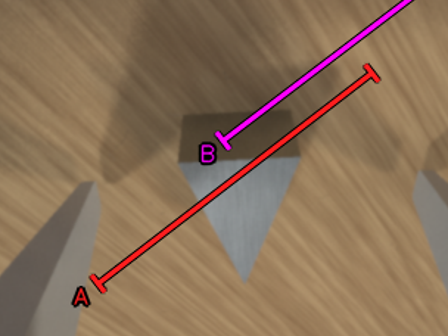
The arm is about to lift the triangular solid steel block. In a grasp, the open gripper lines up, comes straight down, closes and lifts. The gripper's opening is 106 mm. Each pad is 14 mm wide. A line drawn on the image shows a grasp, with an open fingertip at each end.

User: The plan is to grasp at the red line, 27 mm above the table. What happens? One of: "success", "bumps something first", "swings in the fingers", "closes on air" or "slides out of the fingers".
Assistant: closes on air
